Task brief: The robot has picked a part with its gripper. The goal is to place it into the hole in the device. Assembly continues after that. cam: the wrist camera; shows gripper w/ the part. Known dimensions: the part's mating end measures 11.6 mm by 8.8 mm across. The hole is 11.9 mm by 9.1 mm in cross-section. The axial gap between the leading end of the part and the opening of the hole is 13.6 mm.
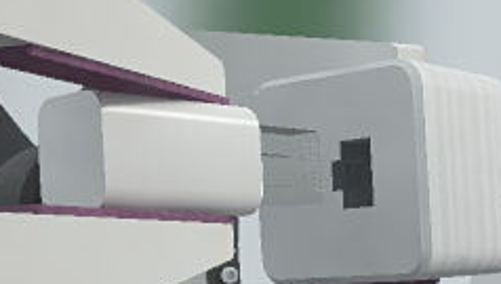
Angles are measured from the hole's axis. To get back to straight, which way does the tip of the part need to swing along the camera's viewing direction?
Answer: Away from the camera
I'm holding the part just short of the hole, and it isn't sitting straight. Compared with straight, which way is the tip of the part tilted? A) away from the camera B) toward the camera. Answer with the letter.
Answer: B
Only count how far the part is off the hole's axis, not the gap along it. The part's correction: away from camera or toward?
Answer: Away from the camera.
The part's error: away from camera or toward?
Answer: Toward the camera.
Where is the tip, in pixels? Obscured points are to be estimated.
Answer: [308, 169]
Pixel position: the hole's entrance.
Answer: [356, 173]
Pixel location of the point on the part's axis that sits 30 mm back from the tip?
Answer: [138, 158]
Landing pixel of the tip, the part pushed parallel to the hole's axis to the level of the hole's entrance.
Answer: [364, 172]
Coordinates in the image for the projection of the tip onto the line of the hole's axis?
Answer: [299, 170]
